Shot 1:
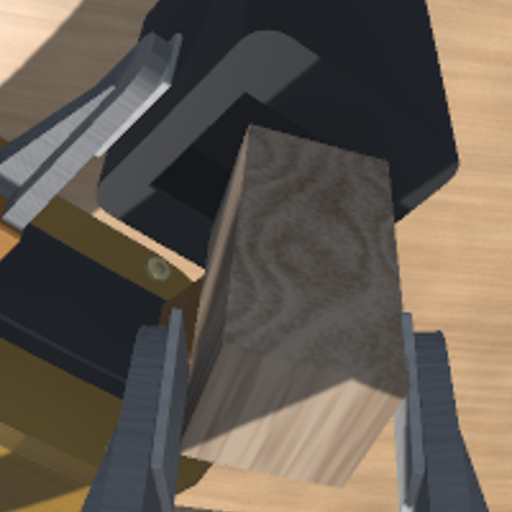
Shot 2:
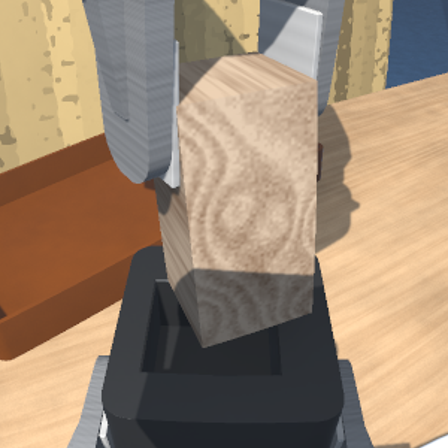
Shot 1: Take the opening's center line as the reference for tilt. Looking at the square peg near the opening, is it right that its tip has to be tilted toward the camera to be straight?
Yes
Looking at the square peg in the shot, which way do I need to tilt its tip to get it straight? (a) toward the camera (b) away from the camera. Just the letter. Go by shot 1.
a
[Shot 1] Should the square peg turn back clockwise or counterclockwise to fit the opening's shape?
clockwise
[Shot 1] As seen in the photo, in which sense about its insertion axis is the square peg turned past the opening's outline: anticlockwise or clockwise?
anticlockwise
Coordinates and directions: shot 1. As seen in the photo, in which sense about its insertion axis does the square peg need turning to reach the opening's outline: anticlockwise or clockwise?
clockwise
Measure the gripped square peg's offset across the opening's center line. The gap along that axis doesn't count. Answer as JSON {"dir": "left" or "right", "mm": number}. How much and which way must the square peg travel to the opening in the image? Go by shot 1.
{"dir": "left", "mm": 4.6}
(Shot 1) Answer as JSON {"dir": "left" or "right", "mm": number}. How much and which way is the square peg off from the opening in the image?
{"dir": "right", "mm": 4.6}
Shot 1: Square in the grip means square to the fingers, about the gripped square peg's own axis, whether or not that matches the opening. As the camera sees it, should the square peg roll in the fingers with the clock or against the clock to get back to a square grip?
against the clock
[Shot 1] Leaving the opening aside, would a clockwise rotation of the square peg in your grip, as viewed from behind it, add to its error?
Yes
